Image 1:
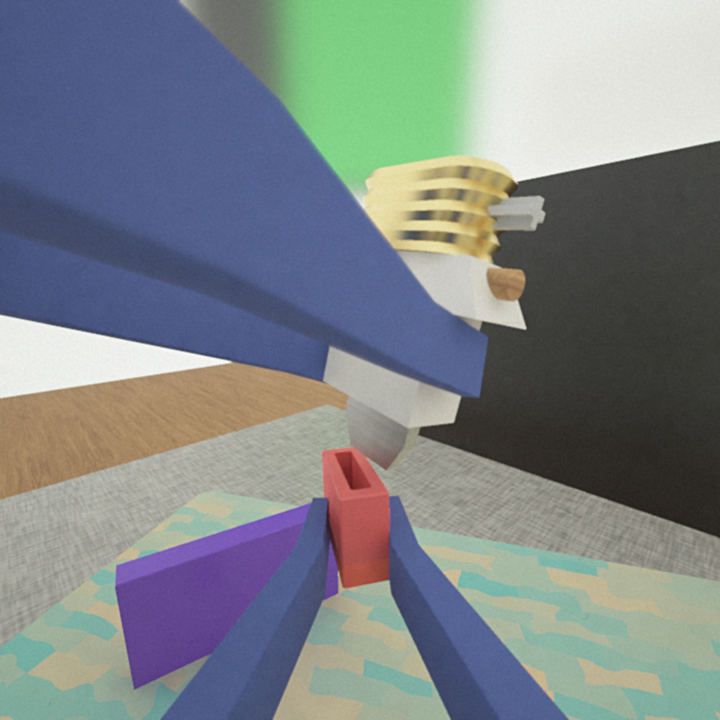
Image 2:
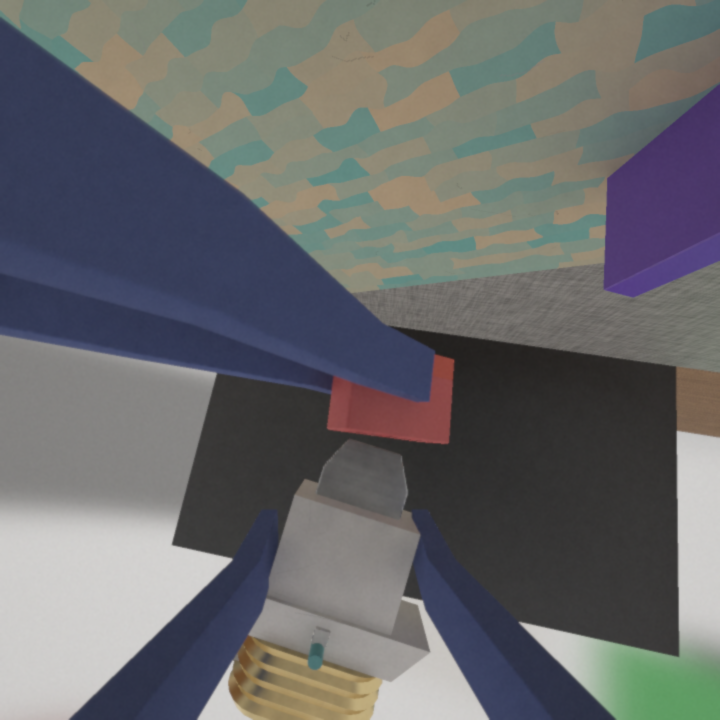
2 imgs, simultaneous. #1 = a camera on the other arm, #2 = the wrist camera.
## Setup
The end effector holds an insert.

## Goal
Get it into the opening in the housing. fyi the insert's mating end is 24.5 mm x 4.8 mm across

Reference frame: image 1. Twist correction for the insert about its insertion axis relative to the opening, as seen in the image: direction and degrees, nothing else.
clockwise 27°
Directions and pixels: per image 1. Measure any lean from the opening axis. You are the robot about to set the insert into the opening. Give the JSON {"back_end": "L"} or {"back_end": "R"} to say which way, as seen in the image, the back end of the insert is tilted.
{"back_end": "R"}
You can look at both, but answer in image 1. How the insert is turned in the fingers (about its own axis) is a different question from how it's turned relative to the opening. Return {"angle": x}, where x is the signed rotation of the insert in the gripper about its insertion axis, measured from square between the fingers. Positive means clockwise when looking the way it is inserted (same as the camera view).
{"angle": -2}
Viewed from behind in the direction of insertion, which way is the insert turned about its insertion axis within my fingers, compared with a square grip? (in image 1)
Anticlockwise
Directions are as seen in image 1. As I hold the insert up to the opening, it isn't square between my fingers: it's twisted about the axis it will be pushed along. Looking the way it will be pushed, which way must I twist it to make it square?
Clockwise
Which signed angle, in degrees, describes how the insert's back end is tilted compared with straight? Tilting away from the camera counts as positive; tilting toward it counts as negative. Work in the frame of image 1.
-3°
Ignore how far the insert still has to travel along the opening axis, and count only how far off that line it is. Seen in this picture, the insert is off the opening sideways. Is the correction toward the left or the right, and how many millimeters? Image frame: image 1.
Toward the left, 5.7 mm
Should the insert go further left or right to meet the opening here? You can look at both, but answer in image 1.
left
